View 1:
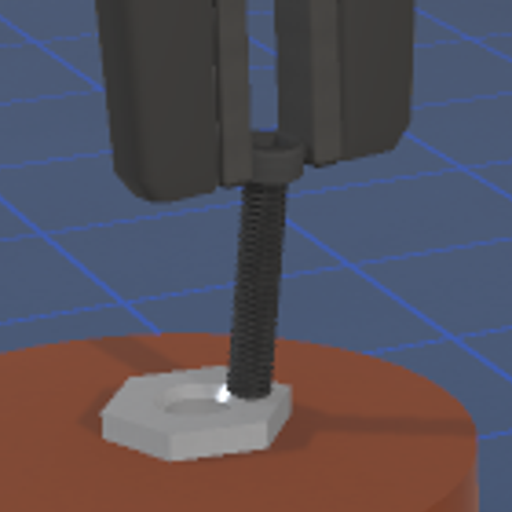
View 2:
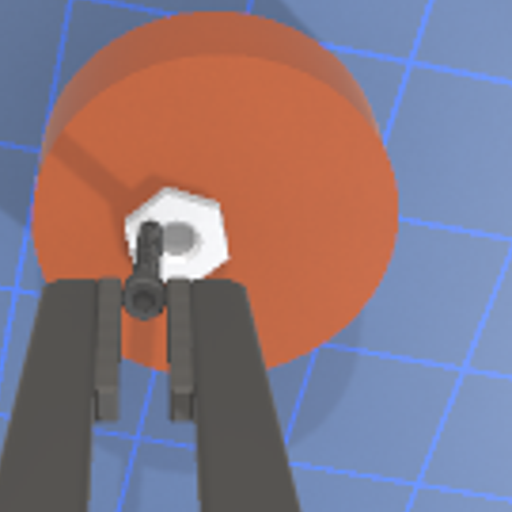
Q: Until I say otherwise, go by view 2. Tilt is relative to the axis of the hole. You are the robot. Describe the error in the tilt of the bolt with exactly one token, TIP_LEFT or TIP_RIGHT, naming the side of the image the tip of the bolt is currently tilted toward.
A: TIP_RIGHT

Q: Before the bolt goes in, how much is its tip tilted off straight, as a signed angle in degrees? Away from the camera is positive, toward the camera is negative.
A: +5.9°

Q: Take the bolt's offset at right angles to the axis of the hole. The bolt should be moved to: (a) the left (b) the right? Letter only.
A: b

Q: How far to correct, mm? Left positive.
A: -2.9 mm

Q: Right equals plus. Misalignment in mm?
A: -2.9 mm

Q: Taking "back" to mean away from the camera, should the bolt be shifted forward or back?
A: back

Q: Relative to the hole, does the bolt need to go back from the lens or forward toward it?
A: Back from the lens, 1.7 mm.
